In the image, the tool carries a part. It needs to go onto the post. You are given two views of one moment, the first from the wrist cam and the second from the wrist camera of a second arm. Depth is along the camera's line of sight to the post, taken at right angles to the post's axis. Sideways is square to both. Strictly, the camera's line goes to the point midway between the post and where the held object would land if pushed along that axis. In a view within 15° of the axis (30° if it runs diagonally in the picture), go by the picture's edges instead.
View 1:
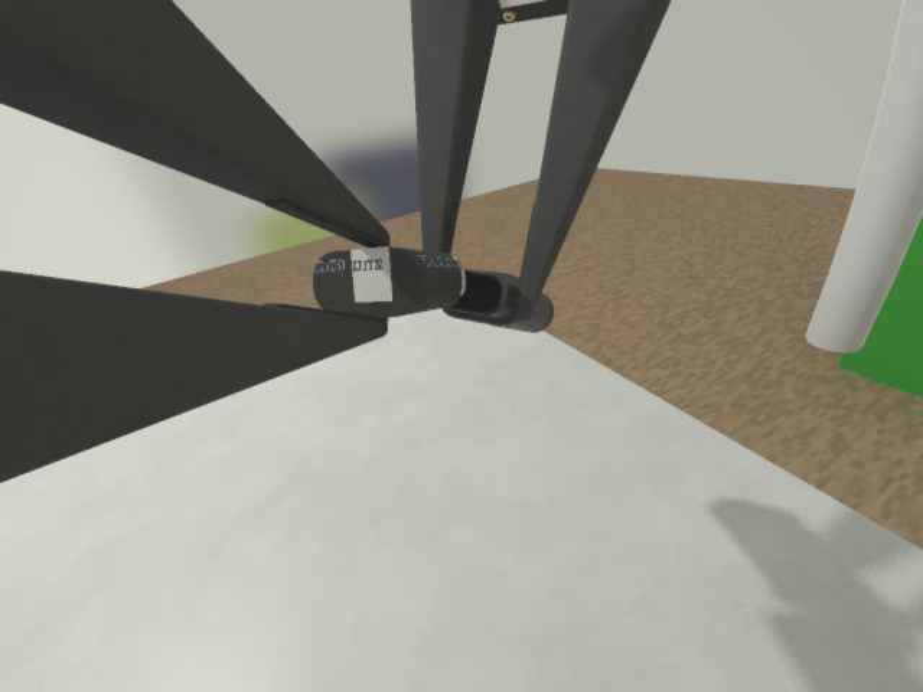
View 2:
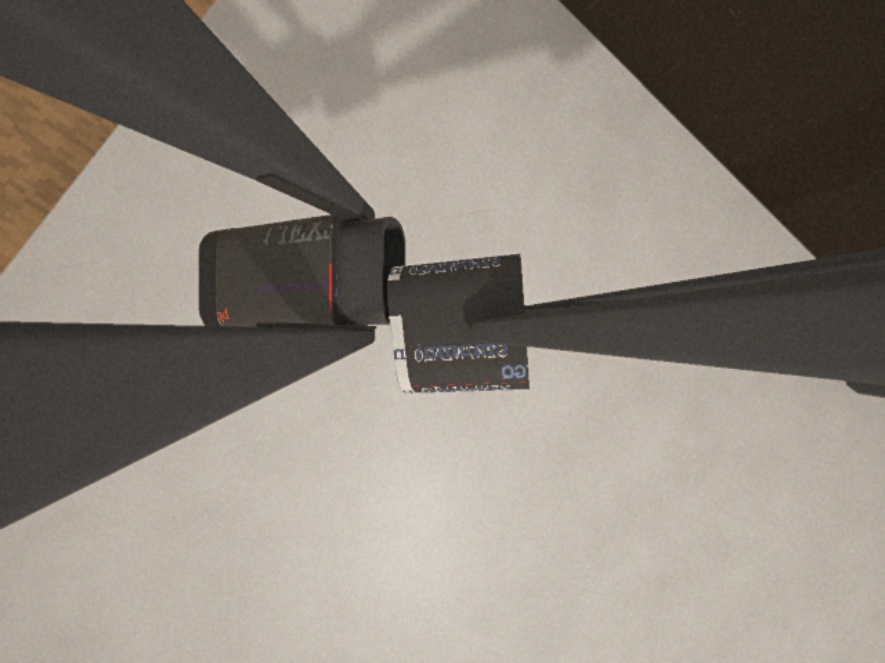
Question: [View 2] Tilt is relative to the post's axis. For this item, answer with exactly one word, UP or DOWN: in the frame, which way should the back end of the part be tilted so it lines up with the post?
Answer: DOWN
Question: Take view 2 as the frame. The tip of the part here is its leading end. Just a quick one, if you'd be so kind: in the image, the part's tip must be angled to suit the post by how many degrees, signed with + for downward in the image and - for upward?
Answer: -3°
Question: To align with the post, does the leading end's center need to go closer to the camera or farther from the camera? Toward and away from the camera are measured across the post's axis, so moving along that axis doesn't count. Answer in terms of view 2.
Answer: farther
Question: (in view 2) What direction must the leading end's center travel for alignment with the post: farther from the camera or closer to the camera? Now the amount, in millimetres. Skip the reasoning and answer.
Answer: 2.3 mm farther
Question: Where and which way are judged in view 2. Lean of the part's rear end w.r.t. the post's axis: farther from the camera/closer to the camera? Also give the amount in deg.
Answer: 10° farther
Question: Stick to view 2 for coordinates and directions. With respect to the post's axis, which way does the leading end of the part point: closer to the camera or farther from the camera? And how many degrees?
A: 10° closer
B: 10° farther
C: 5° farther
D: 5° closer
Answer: A
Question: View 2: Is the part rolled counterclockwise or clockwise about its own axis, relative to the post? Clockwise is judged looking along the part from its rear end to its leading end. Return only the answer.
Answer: counterclockwise
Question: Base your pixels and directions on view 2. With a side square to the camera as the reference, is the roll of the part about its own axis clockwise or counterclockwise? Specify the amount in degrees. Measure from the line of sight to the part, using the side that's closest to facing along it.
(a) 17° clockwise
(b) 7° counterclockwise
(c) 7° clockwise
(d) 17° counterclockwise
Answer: b
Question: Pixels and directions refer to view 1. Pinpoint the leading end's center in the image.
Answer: (419, 281)
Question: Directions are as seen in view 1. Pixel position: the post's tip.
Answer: (464, 290)
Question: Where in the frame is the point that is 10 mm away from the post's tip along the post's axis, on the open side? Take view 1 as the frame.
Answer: (452, 286)
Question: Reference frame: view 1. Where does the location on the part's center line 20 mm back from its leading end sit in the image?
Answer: (389, 282)
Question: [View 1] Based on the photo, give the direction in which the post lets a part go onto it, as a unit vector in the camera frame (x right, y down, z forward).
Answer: [0.41, 0.01, 0.91]
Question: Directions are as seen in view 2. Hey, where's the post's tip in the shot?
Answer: (394, 271)
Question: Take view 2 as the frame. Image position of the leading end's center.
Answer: (401, 330)
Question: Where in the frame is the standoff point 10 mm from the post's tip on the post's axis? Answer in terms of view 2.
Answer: (427, 269)
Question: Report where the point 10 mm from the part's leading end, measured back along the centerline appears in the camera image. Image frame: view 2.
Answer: (436, 328)
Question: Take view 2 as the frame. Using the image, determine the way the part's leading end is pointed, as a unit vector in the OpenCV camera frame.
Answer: [-0.98, 0.07, 0.21]
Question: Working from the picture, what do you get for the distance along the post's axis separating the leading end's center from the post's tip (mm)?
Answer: 2.6
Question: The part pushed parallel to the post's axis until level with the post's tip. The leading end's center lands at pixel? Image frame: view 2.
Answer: (393, 330)
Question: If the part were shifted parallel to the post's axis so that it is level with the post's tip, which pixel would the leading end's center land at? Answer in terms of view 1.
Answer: (422, 282)
